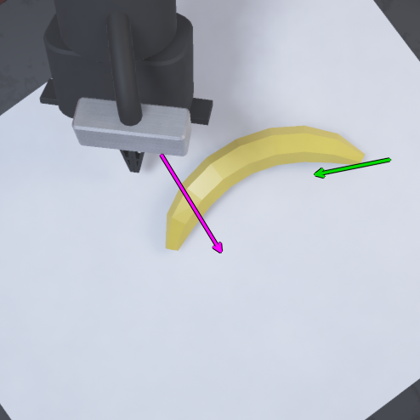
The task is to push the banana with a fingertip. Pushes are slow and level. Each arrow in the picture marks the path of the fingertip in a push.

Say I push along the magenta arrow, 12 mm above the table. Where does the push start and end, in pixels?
From [161, 155] to [220, 251]

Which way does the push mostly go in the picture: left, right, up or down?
down

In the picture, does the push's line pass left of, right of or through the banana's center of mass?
Left of it

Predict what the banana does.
It slides, and turns counterclockwise by about 35° (seen from above).
